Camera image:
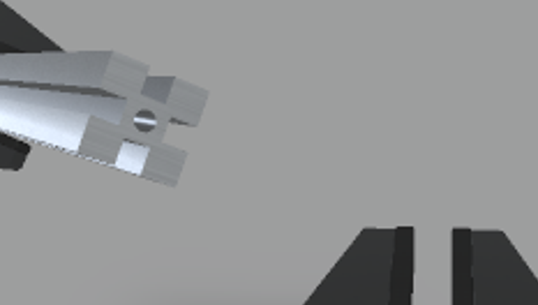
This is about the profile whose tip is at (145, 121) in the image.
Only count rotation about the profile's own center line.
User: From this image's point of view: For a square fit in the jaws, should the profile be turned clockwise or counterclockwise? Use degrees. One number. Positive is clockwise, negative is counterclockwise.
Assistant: 4
